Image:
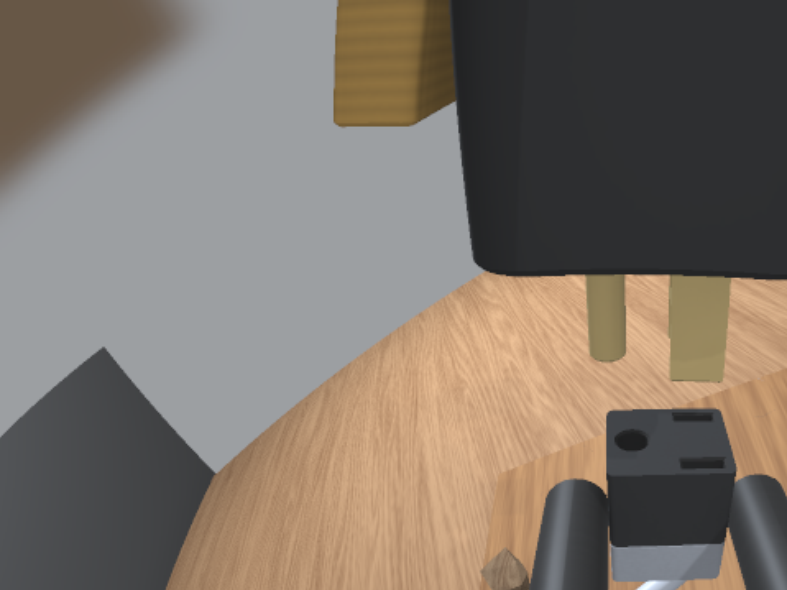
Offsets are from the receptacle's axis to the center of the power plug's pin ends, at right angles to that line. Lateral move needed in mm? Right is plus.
2.4 mm
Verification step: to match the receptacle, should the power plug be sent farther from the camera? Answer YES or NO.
YES
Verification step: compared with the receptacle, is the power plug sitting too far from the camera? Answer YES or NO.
NO
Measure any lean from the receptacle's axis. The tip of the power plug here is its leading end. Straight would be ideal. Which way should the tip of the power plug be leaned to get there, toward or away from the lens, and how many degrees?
Away from the lens, 3°
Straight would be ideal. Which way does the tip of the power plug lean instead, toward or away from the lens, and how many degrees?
Toward the lens, 3°
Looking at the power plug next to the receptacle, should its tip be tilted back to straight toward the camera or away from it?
Its tip should be tilted back away from the camera.
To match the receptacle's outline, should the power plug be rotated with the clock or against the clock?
against
